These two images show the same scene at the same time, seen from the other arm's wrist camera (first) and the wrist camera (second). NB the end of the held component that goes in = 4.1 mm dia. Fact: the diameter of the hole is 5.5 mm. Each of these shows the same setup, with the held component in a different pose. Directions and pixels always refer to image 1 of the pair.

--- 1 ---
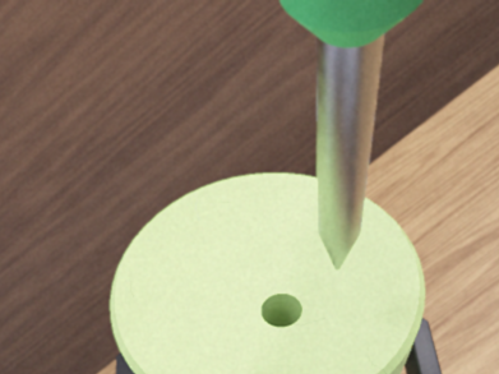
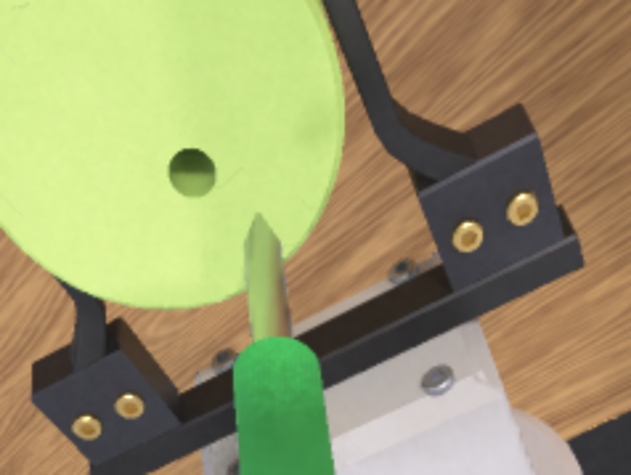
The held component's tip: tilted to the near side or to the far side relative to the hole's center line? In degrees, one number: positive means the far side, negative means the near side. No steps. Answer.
5.4

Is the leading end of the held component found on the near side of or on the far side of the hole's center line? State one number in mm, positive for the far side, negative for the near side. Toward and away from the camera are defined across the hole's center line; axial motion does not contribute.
-2.0

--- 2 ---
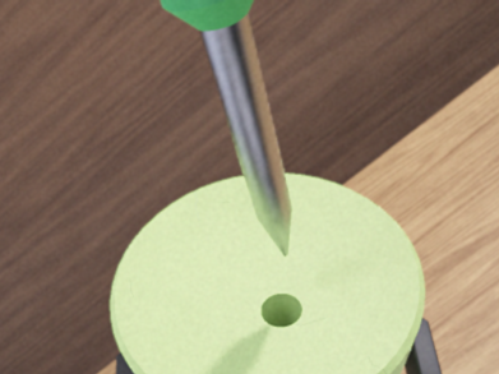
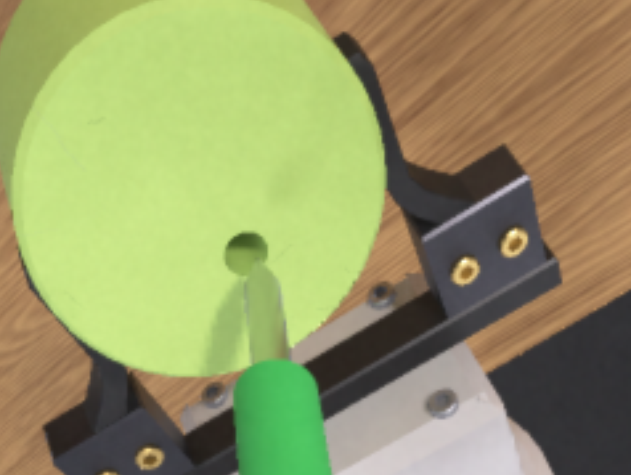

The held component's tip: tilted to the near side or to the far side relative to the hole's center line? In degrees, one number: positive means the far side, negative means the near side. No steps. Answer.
-7.4

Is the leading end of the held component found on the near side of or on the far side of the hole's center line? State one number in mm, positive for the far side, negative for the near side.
3.1

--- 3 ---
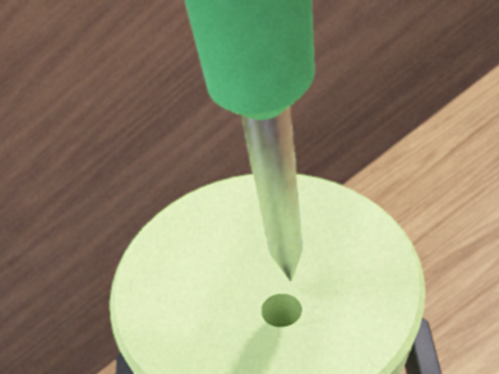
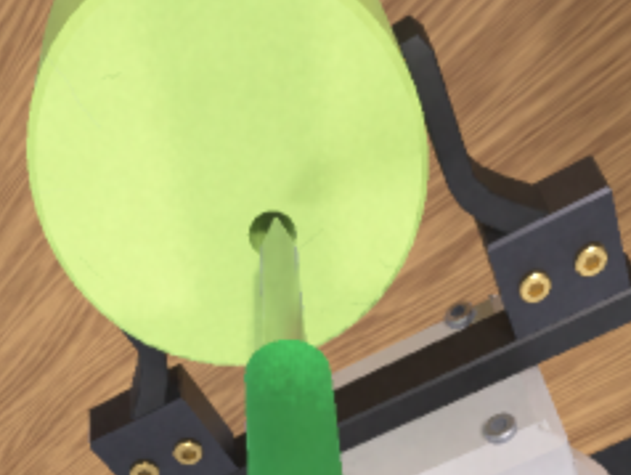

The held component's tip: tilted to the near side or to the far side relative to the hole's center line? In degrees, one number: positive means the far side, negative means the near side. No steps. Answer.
3.8

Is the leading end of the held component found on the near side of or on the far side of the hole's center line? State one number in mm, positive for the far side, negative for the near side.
2.7
